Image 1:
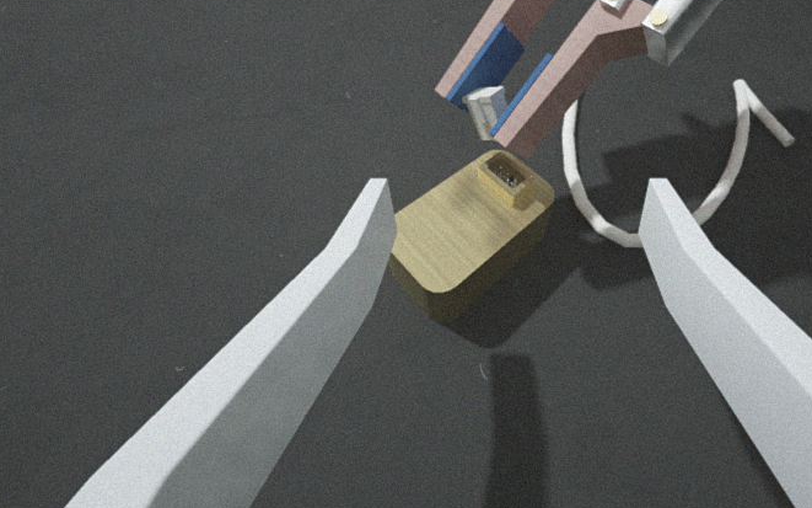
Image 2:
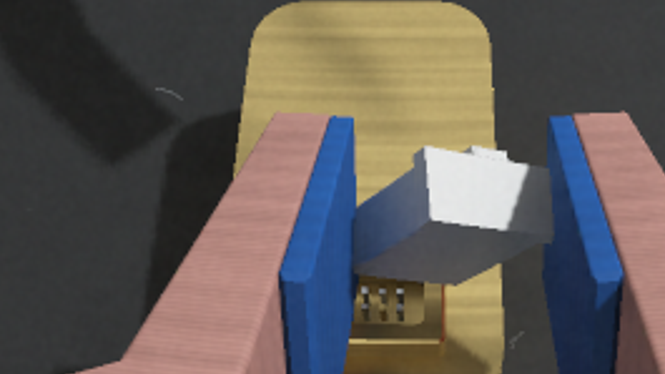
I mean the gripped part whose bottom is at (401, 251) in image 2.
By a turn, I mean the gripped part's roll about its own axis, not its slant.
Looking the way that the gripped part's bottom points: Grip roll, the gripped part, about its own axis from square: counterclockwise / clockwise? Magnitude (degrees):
6° counterclockwise

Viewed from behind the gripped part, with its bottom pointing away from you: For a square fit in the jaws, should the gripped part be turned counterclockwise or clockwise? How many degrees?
6° clockwise

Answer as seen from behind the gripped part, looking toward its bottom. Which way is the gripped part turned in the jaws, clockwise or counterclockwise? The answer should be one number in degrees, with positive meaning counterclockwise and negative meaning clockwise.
6

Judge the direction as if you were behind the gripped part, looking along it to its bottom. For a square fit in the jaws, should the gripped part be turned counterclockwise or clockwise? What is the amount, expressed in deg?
6° clockwise
